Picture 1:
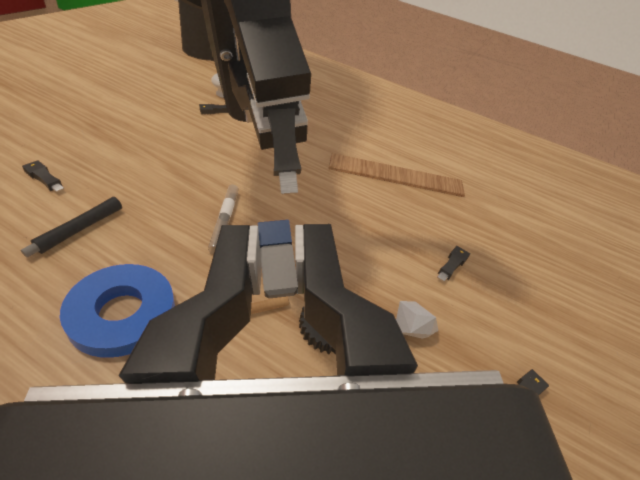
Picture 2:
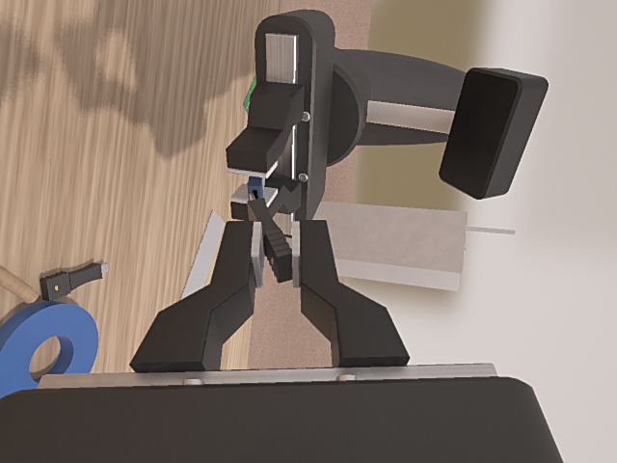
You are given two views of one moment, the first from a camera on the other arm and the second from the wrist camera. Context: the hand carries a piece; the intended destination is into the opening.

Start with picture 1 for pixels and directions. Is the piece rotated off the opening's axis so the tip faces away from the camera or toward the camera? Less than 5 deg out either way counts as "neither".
away

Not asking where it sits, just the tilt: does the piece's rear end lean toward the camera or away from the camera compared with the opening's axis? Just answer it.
toward

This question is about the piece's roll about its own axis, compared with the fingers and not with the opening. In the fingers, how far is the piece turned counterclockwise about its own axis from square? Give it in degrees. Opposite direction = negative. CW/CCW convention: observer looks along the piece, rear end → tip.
0
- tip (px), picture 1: [289, 193]
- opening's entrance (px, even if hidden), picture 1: [273, 224]
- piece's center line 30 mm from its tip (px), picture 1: [280, 107]
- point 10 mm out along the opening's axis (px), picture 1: [270, 197]
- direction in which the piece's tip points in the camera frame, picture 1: [0.11, 0.99, -0.09]
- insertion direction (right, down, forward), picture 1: [0.15, 0.90, -0.42]
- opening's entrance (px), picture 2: [254, 196]
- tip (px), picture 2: [251, 199]
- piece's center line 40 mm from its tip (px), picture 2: [285, 268]
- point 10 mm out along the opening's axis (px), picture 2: [253, 211]
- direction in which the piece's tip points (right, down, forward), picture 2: [-0.37, -0.59, 0.72]
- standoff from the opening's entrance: 11 mm
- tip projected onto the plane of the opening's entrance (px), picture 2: [253, 183]
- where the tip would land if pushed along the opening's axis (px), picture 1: [293, 222]

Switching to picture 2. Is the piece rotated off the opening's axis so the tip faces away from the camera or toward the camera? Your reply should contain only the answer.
away
